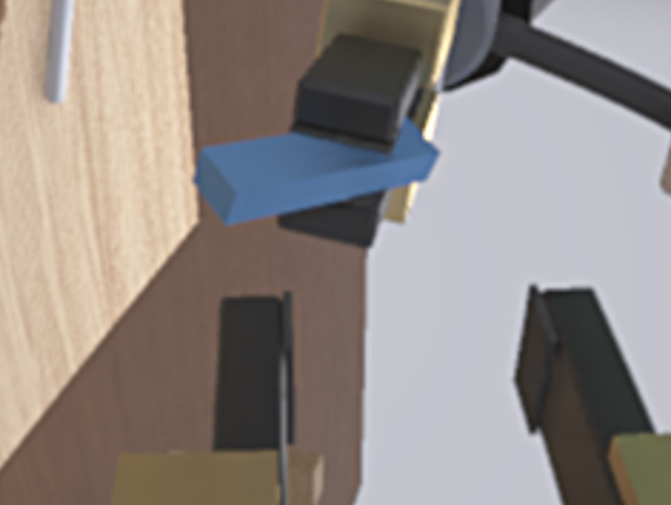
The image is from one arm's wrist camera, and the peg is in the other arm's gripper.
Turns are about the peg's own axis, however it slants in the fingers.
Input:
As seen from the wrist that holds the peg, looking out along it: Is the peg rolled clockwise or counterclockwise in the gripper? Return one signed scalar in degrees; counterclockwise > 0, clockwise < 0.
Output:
16

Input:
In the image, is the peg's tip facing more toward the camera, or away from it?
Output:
Toward
